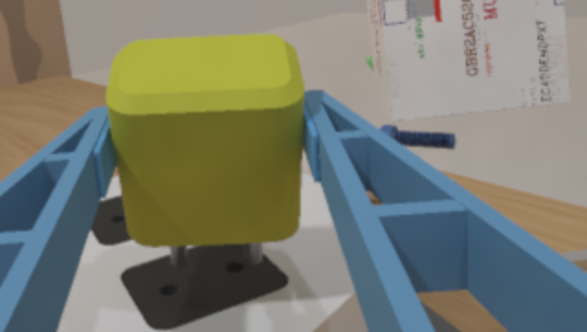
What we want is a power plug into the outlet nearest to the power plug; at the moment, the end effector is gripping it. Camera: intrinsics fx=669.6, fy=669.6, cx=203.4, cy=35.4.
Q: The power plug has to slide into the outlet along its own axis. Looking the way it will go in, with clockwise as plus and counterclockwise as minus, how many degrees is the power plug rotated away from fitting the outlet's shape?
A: +25°
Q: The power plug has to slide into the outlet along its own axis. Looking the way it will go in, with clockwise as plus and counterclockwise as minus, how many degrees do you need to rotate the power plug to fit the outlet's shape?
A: -25°
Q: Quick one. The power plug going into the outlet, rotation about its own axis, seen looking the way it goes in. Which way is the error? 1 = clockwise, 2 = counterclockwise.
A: 1
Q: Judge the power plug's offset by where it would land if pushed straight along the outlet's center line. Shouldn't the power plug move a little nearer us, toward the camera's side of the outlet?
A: No
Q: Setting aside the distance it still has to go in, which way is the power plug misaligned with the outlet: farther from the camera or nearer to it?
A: Nearer
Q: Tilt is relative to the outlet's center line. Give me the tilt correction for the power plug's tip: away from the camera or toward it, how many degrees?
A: Toward the camera, 19°
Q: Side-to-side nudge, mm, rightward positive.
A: -4.2 mm
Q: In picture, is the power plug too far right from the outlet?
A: Yes
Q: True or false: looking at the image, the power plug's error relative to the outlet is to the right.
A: True
